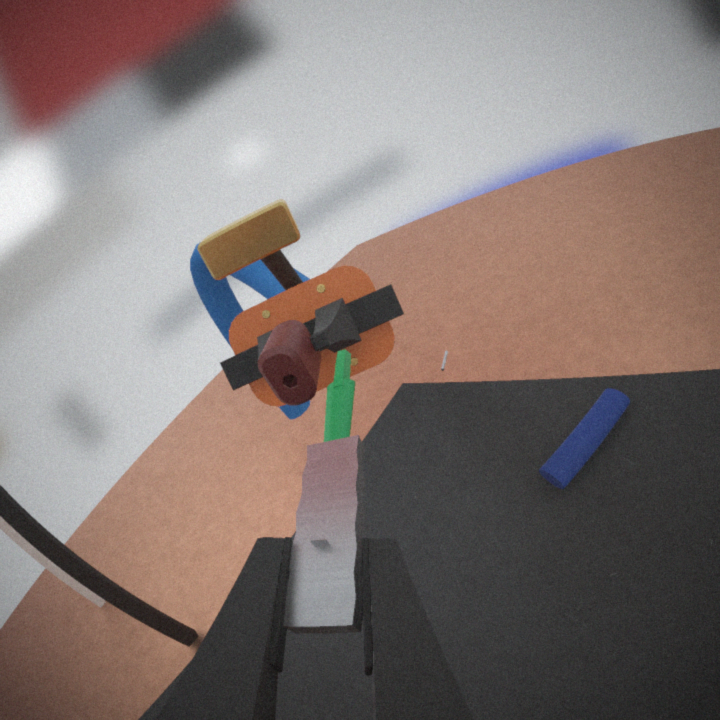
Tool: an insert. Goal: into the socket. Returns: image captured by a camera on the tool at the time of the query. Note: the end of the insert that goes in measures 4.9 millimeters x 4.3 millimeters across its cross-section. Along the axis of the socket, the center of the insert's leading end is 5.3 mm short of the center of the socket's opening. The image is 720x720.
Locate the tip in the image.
[343, 355]
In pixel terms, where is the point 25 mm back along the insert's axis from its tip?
[339, 406]
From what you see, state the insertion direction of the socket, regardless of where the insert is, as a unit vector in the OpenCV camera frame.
[-0.01, -0.44, 0.90]
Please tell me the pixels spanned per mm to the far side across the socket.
2.4
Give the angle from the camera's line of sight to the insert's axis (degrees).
31
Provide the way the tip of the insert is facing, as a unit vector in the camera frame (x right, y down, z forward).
[0.02, -0.51, 0.86]
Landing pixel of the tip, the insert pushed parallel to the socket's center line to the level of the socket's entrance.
[344, 348]
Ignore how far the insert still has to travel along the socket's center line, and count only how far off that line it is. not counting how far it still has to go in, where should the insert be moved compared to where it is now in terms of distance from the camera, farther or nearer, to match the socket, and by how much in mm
farther, 16.3 mm
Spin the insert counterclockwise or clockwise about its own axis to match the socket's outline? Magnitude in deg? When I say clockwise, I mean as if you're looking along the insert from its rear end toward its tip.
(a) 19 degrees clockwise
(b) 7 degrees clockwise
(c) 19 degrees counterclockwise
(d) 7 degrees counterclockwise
d
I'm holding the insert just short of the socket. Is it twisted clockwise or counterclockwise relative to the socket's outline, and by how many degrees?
Clockwise, 7 degrees.
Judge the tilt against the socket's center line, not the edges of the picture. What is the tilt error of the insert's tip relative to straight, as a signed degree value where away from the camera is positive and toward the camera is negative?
-5°
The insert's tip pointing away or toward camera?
toward
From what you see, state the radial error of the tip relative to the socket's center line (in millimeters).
22.7
